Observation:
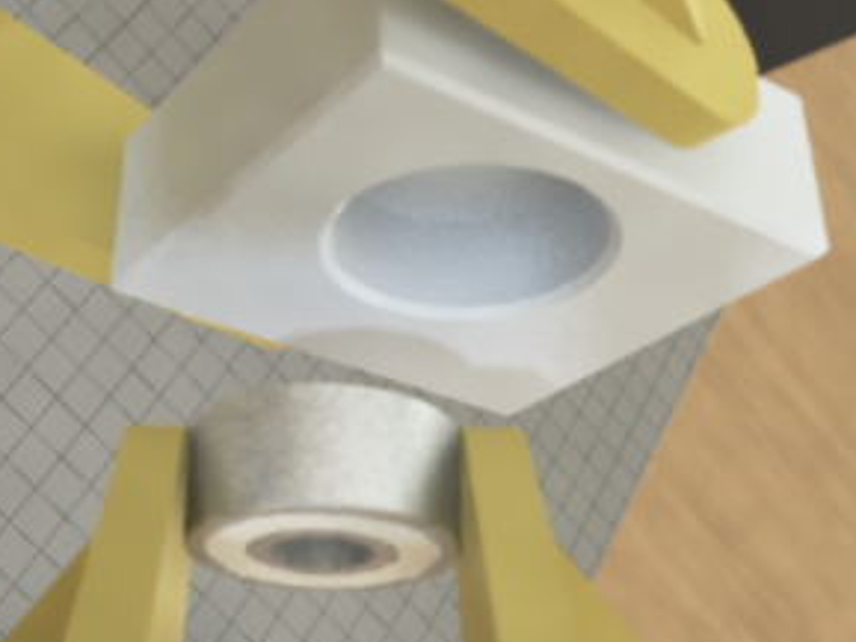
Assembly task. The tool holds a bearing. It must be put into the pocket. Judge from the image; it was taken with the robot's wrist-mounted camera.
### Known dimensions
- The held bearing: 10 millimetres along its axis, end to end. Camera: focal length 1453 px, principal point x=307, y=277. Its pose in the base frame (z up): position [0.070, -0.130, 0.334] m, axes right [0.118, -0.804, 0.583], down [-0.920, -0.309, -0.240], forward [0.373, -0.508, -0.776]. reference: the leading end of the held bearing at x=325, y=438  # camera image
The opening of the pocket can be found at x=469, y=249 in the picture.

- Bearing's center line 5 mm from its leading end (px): x=323, y=496
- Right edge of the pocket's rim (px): x=610, y=246
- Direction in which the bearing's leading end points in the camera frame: [0.03, -0.88, 0.48]
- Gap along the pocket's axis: 13.2 mm
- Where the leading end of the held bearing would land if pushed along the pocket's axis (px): x=327, y=297
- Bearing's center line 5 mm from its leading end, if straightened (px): x=324, y=496
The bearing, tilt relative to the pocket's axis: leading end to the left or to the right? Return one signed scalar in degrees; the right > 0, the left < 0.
1
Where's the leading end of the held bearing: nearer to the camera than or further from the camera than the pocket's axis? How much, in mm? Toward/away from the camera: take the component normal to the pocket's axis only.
Further, 7.7 mm
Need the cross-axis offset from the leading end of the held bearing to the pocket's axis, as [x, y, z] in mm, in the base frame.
[2.3, -4.2, 13.4]
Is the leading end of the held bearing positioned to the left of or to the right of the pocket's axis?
Left
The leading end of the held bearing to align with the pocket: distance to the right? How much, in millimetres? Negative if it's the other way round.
11.9
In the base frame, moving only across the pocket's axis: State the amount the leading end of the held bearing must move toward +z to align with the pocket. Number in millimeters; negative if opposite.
13.4
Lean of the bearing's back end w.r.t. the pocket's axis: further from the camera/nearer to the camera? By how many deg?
Further, 1°
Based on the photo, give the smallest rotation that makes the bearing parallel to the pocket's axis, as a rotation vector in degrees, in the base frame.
[0, 2, 0]
